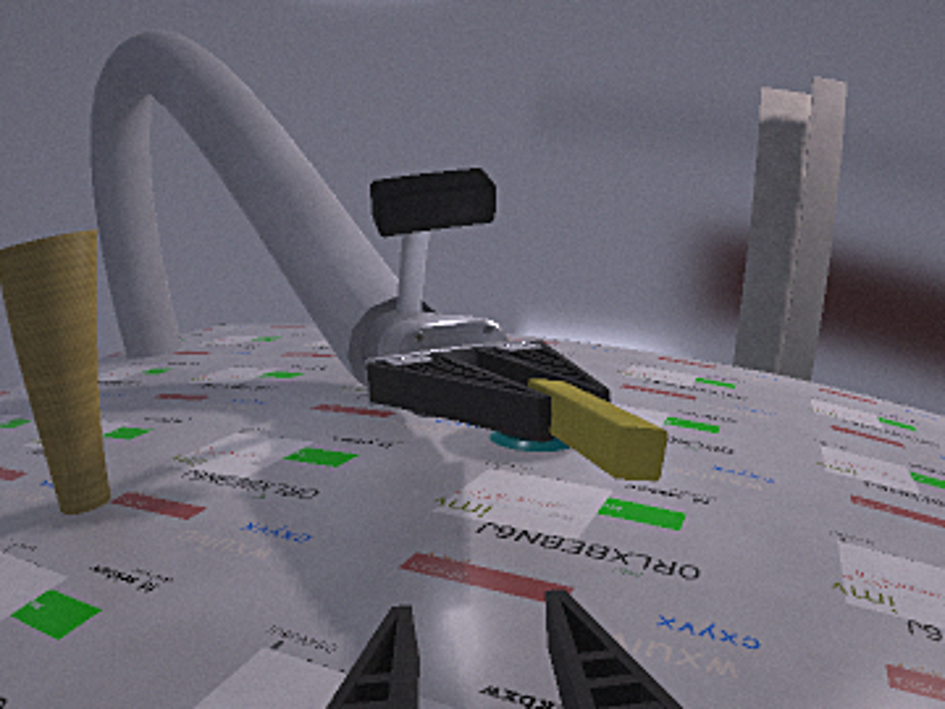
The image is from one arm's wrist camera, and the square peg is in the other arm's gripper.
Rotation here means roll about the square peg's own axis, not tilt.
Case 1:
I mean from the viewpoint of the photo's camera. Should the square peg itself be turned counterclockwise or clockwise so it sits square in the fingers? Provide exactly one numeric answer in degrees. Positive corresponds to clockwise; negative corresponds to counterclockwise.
-10
